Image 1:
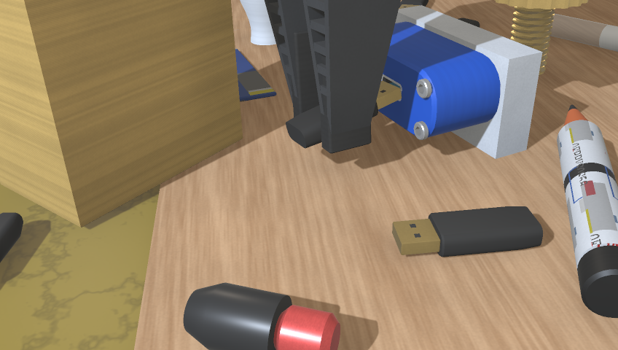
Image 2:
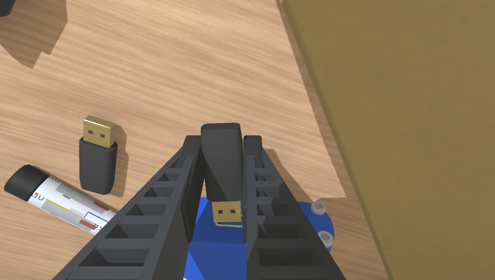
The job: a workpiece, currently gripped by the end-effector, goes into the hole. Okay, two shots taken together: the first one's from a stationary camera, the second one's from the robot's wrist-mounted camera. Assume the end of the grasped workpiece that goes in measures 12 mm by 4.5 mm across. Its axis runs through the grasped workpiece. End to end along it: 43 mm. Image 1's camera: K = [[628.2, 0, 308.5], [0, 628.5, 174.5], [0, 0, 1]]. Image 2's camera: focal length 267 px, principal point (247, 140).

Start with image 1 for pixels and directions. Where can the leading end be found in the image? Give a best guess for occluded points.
(392, 89)

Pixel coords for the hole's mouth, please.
(391, 87)

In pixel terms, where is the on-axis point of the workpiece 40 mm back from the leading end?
(303, 131)

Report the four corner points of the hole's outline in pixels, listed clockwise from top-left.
(382, 76), (400, 86), (399, 99), (382, 88)

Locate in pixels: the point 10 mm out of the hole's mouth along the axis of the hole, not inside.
(369, 92)

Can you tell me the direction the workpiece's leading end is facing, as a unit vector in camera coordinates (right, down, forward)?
[0.85, -0.43, 0.31]

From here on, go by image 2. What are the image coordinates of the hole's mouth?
(232, 220)

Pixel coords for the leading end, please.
(227, 219)

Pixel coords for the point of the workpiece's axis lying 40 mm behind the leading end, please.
(221, 134)

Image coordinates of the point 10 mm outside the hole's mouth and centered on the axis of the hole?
(231, 204)

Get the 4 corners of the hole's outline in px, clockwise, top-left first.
(218, 214), (246, 216), (246, 225), (217, 224)

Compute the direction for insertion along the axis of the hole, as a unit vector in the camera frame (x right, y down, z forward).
[0.00, 0.83, 0.55]

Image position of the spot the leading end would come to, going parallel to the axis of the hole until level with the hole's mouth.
(228, 220)

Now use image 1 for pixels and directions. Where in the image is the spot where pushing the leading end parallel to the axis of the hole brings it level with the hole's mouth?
(393, 88)

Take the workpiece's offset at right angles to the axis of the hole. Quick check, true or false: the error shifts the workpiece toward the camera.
True

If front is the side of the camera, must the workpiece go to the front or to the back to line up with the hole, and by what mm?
To the back, 1.7 mm.

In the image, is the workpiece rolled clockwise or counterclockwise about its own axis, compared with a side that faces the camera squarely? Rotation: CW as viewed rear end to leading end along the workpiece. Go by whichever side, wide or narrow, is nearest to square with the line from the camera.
clockwise

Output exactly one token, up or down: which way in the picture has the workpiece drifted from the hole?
down

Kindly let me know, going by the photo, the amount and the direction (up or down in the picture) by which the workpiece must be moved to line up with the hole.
Up, 0.7 mm

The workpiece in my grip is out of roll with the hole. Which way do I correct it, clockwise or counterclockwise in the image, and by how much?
Clockwise, by 4°.

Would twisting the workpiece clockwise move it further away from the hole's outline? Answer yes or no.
No

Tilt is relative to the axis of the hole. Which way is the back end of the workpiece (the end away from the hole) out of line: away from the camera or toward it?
Away from the camera

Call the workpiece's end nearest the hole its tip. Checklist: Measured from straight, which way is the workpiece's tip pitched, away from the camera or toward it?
The tip is pitched 2° toward the camera.

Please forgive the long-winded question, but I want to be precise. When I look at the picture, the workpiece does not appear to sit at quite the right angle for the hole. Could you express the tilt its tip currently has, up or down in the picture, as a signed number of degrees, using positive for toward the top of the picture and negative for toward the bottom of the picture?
+11°

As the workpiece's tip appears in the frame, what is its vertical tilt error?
Tip tilted up
